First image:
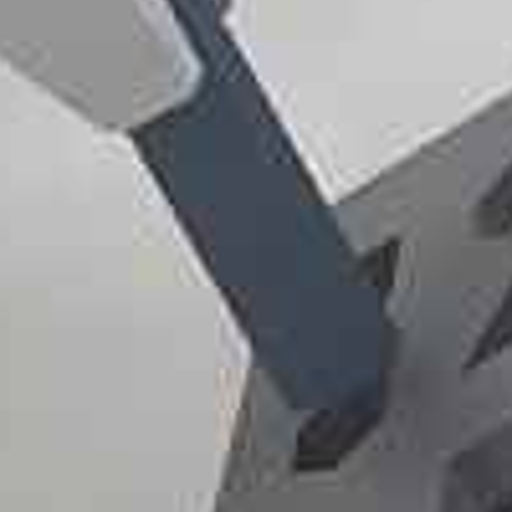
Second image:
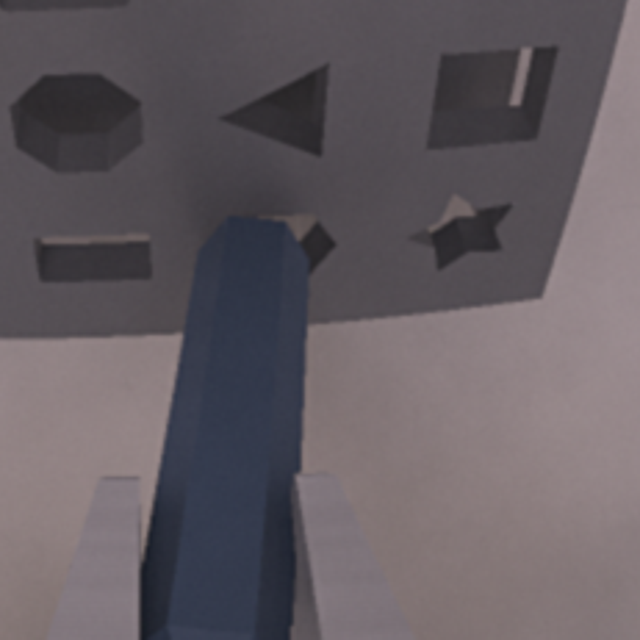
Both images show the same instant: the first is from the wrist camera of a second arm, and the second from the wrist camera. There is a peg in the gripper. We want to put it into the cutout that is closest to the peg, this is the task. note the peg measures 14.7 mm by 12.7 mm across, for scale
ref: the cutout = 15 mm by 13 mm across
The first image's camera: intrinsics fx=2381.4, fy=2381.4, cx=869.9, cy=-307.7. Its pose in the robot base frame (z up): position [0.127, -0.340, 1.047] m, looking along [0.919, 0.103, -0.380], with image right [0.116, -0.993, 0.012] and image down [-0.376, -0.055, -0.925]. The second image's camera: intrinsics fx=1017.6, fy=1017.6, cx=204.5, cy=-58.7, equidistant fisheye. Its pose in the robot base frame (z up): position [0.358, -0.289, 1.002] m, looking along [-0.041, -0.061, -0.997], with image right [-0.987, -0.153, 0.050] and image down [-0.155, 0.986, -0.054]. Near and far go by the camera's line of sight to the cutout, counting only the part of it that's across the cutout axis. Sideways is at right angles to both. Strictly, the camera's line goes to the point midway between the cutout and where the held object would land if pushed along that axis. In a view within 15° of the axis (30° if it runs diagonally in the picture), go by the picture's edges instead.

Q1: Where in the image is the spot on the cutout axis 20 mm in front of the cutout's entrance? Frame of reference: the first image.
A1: (226, 306)

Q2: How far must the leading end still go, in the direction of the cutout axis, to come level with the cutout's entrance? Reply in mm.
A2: 1.9 mm

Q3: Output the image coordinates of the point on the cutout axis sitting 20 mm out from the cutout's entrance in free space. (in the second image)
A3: (302, 368)

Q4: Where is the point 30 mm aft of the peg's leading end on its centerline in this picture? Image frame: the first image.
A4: (223, 159)

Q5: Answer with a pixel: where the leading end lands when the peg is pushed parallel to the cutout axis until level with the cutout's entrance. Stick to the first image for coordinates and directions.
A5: (359, 391)

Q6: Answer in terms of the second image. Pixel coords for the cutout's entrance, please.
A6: (282, 249)

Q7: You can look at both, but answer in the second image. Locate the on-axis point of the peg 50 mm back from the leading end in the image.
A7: (218, 571)

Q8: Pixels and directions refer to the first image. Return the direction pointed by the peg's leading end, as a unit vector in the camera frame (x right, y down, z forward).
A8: [0.42, 0.88, 0.22]

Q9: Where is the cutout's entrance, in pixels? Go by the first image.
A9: (340, 424)

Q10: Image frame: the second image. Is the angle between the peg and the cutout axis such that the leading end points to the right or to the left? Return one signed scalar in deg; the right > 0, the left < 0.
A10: +8.5

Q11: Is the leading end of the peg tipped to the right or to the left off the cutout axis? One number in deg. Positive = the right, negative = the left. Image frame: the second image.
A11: +8.5

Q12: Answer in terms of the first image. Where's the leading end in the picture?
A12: (349, 380)

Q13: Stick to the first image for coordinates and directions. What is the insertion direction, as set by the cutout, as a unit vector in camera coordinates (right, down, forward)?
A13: [0.54, 0.76, 0.36]

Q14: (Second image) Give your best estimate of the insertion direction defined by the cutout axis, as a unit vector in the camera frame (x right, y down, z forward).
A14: [-0.07, -0.51, 0.86]

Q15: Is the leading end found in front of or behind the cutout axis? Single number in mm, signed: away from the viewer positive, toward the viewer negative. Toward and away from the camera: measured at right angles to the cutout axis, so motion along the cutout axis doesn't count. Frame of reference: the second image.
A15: -2.6

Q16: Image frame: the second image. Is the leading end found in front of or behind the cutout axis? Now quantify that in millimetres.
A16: in front, 2.6 mm

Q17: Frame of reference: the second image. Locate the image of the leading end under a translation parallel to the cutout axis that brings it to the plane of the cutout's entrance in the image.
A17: (252, 240)

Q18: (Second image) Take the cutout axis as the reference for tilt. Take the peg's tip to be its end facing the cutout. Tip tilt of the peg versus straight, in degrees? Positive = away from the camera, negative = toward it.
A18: +9.8°

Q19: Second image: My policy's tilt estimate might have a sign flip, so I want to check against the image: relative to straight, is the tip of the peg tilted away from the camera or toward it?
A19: The tip is tilted away from the camera.

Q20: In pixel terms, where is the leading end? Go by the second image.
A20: (254, 251)
